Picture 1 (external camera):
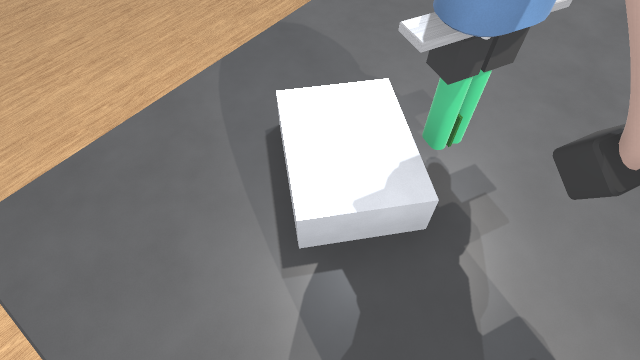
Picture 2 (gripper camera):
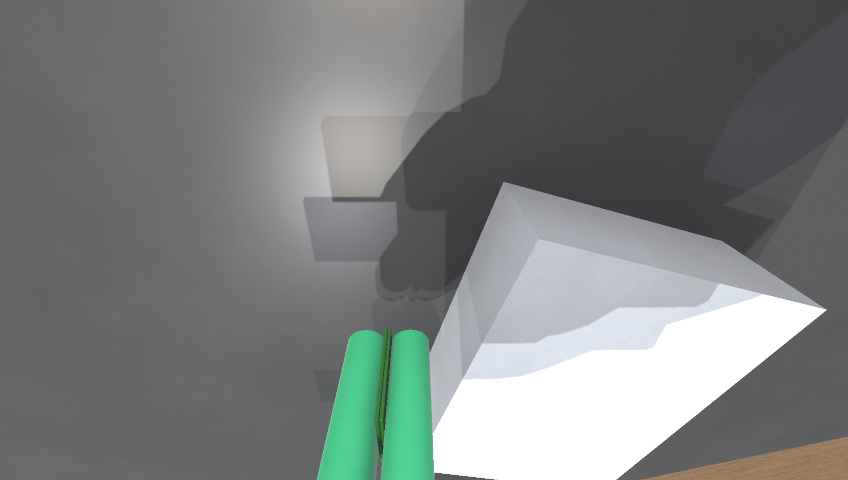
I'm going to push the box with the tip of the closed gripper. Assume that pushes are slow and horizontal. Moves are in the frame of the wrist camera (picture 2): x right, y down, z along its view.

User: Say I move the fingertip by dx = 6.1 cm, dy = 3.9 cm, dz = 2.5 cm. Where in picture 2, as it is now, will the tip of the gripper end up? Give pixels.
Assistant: (538, 421)

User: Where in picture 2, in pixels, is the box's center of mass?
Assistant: (560, 361)

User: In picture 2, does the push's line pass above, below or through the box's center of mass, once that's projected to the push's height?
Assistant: Below it

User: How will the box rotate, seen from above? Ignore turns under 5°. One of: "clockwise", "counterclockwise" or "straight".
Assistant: counterclockwise

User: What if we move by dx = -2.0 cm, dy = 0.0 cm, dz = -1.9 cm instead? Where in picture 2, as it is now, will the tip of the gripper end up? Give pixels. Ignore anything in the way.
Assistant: (315, 371)

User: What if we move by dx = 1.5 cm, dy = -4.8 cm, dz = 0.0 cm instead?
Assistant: (432, 211)

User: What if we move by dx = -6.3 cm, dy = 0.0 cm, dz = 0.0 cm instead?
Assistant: (208, 349)

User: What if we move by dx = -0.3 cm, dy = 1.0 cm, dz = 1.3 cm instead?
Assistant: (386, 364)

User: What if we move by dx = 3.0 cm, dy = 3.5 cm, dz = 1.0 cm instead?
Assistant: (470, 431)
